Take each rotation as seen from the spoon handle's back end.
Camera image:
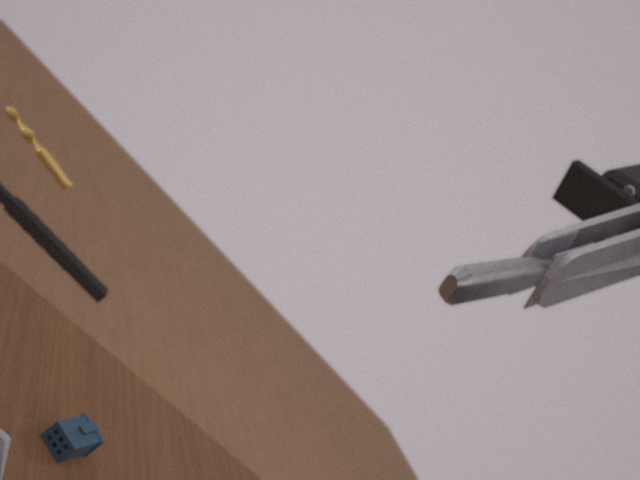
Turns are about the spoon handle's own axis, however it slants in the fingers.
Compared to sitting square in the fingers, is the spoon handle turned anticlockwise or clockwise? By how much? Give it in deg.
4.6° anticlockwise
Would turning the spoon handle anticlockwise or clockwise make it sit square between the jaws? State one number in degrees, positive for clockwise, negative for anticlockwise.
+4.6
